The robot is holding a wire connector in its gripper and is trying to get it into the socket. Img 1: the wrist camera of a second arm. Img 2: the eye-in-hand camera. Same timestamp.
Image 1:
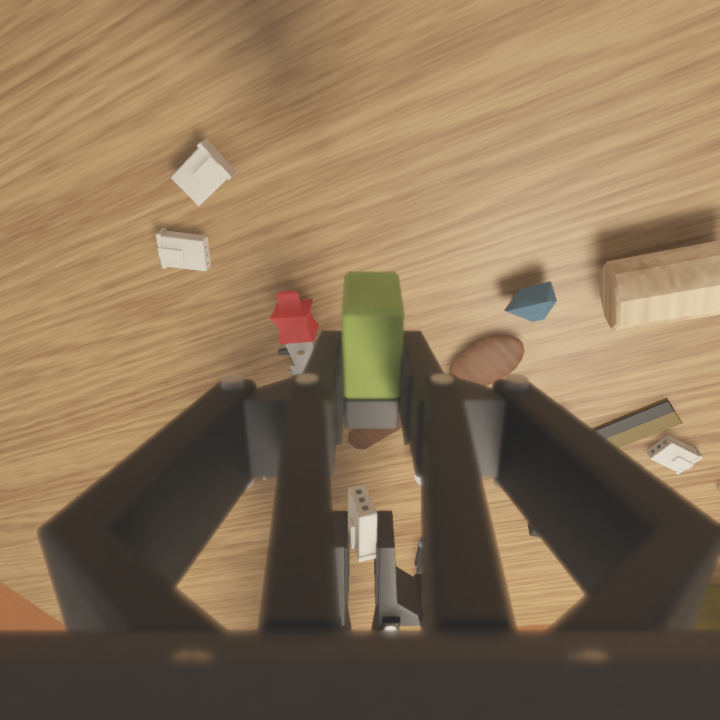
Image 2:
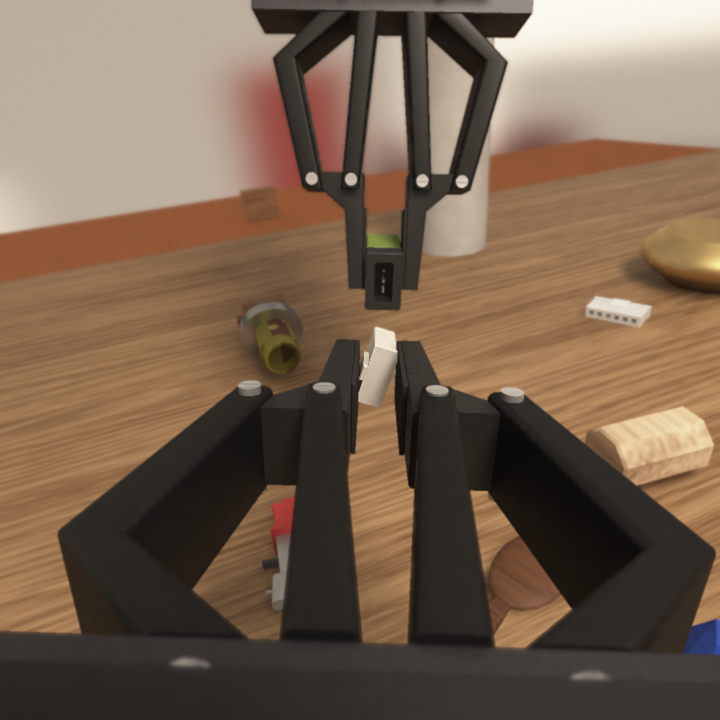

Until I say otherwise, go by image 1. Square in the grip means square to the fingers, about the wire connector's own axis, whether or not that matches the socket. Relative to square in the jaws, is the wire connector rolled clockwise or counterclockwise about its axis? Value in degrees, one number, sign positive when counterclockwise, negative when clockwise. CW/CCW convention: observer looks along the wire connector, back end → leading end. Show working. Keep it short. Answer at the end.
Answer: Across its leading end, its midline runs from (353, 501) to (370, 497)
Square in the fingers, that would run from (352, 499) to (371, 499)
So it's rolled about 17° clockwise
Final answer: -17
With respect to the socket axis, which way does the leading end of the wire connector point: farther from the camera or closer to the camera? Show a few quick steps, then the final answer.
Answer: Leading end at (362, 499)
20 mm back along its center line: (361, 539)
If it were straight, that would be at (362, 535)
The difference has a component of 4.2 px closer to the camera
At about 2.23 px/mm, that's 4.2 / 2.23 = 1.9 mm
Its back end leans asin(1.9 / 20) = 5° that way, so its leading end points farther from the camera
Final answer: farther
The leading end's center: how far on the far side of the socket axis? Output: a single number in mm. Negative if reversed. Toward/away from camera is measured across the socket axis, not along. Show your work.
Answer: Image 1: leading end at (362, 499), socket at (371, 402)
Image 2: leading end at (377, 351), socket at (383, 282)
Let g be the gap along the axis, d the offset away from image 1's camera, and s the offset to the right in image 1
s ≈ -2.7 mm
In image 1 it looks 35.0 mm out along the axis: 0.78 g - 0.62 d - 0.01 s = 35.0
In image 2 it looks 21.3 mm out along the axis: 0.29 g + 0.95 d + 0.08 s = 21.3
Solving: g = 50.6 mm, d = 7.2 mm
Final answer: 7.2
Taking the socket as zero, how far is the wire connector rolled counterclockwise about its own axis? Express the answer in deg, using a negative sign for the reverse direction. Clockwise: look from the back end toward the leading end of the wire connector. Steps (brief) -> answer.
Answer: Across its leading end, its midline runs from (353, 501) to (370, 497)
Matched to the socket, that would run from (352, 499) to (371, 499)
So it's rolled about 17° clockwise
Final answer: -17
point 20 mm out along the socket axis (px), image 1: (370, 452)
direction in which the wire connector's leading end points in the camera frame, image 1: [0.00, -0.88, -0.48]
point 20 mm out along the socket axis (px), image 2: (384, 298)
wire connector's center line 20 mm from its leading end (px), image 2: (377, 375)
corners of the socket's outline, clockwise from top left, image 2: (374, 262), (393, 262), (391, 302), (373, 301)
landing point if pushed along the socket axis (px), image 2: (376, 299)
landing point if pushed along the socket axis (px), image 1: (361, 387)
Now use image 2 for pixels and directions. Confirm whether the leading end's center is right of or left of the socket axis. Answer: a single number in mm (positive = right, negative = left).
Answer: -3.2
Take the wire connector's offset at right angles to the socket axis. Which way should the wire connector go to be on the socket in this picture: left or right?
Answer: right
